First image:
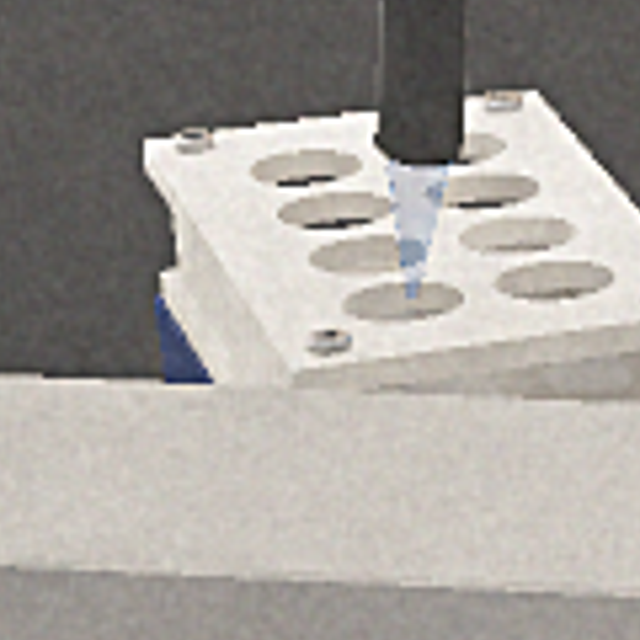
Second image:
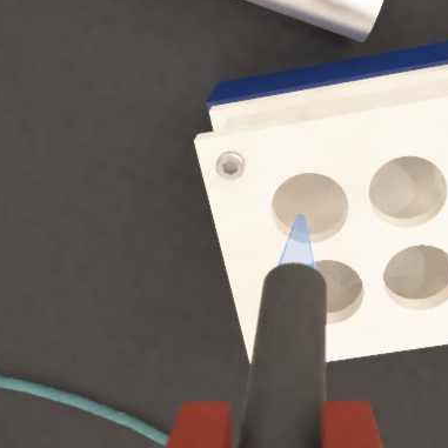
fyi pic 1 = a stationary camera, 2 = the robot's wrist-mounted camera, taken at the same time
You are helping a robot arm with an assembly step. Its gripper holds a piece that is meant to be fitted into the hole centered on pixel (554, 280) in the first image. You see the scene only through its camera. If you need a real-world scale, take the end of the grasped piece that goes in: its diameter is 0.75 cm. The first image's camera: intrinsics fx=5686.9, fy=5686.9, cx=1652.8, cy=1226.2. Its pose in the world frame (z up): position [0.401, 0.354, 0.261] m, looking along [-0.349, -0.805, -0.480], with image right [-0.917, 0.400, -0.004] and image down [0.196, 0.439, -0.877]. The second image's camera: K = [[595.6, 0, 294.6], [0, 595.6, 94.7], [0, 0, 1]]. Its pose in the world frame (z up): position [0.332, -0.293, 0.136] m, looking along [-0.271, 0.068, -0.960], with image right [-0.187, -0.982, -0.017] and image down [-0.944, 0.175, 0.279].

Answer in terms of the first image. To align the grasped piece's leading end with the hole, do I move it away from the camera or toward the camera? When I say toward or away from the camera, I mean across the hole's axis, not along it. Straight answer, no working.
away
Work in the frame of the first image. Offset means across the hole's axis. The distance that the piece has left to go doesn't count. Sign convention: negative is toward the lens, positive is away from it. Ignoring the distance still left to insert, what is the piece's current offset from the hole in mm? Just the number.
-5
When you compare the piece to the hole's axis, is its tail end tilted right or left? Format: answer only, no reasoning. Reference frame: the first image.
right
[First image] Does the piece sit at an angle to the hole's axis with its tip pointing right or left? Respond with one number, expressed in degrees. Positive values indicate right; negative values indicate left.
-8
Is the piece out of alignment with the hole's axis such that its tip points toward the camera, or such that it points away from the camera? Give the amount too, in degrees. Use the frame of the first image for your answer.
away, 2°
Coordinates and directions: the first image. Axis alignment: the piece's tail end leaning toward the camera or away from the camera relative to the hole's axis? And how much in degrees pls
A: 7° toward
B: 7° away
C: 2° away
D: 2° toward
D
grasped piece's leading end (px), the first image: [411, 295]
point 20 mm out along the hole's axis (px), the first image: [537, 115]
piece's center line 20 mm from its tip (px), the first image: [419, 131]
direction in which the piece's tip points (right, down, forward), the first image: [-0.15, 0.86, 0.48]
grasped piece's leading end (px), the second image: [300, 217]
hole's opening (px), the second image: [326, 292]
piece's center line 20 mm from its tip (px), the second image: [294, 296]
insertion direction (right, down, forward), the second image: [0.02, -0.28, 0.96]
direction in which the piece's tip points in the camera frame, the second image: [0.06, -0.42, 0.91]
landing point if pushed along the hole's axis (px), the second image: [300, 214]
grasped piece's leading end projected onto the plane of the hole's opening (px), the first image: [412, 305]
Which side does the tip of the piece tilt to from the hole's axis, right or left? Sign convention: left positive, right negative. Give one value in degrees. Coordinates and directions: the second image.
-3
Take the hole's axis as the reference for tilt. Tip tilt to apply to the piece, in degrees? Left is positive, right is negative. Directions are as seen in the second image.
+3°
